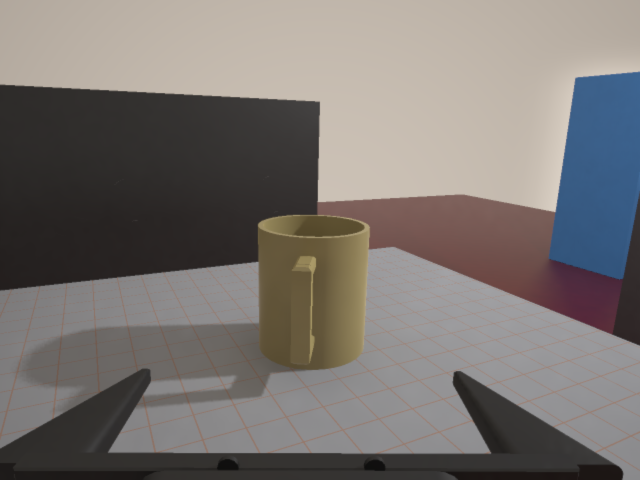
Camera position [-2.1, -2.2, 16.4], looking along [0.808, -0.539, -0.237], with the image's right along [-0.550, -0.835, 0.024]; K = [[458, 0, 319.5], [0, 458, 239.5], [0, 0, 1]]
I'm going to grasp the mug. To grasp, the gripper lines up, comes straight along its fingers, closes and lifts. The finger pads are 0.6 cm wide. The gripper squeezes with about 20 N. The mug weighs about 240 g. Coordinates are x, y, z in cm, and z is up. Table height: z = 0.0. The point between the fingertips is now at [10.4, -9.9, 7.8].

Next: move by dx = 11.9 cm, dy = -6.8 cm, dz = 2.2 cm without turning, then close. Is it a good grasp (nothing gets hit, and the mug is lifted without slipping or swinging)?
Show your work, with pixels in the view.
Open fingertips: [212, 229] and [382, 232]
Their height above the table: 10.0 cm
Way in: clear.
Between the pads: nothing. They close 1.5 cm to the side of it.
Answer: No
